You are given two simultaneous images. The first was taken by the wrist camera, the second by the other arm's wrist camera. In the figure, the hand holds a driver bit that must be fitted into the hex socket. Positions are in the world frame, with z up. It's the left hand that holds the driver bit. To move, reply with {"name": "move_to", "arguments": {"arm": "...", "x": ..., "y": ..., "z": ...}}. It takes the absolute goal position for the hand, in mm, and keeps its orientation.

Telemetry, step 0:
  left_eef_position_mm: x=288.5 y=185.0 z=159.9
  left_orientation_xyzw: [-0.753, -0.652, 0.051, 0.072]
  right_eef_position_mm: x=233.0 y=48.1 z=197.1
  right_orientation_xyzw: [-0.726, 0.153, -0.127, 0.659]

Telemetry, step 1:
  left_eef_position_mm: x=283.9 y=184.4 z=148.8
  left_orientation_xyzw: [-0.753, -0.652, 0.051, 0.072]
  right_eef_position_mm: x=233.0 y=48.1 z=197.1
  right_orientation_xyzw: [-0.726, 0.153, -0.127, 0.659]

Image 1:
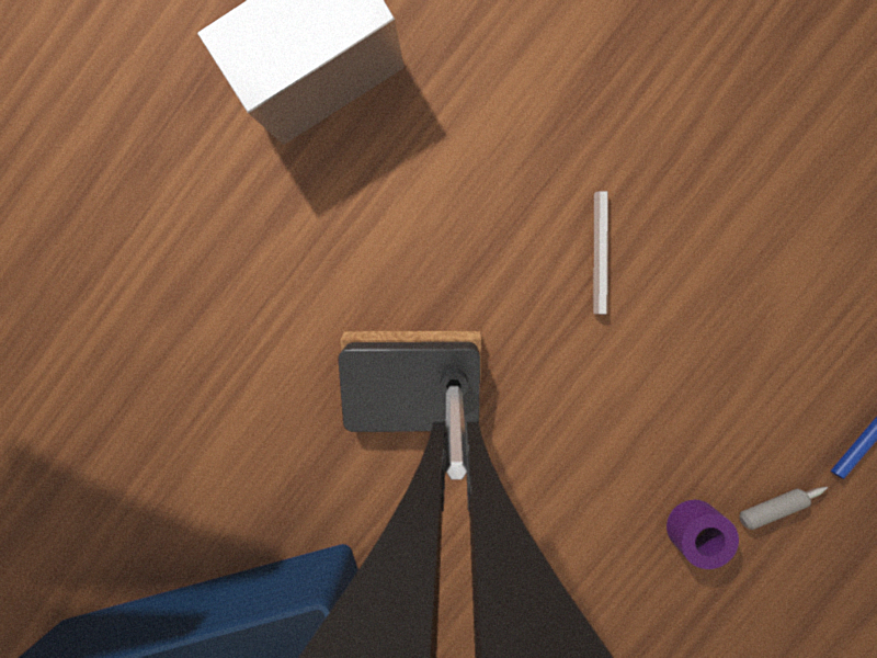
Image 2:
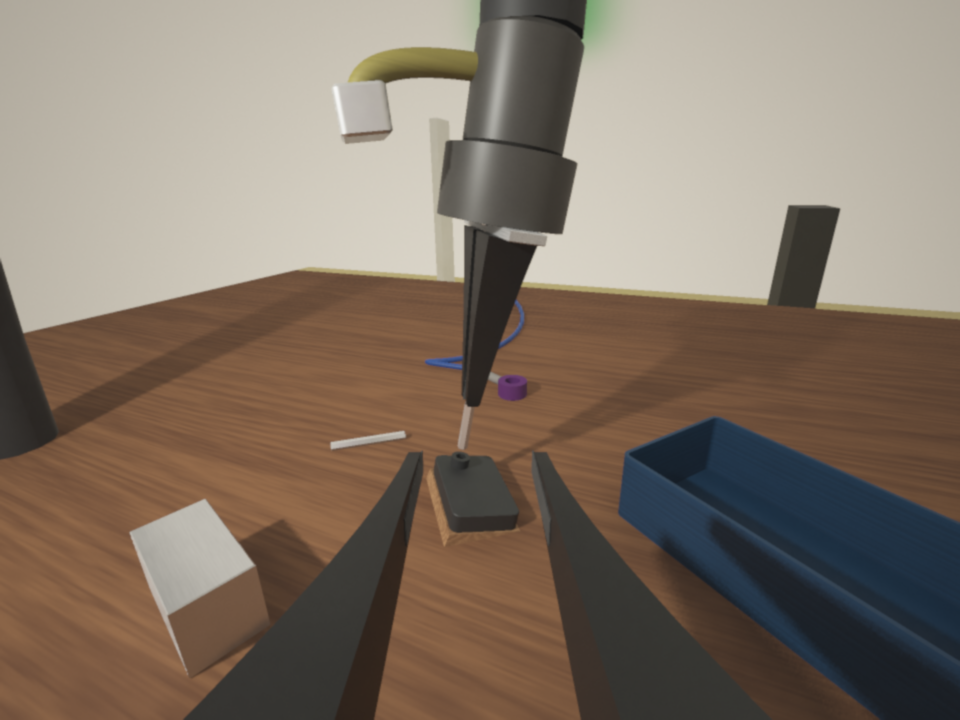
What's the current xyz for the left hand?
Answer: x=283.9 y=184.4 z=148.8
